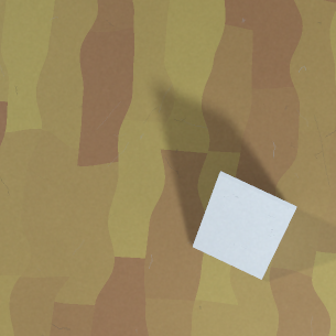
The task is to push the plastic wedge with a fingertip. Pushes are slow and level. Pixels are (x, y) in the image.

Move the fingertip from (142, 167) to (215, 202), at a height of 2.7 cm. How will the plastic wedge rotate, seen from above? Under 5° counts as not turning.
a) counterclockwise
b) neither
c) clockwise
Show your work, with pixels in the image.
In the image, it goes mostly right.
The center of mass is at (247, 217).
The push's line passes through the center of mass.
Pushing right, through the center of mass, slides it with almost no turn.
Answer: b
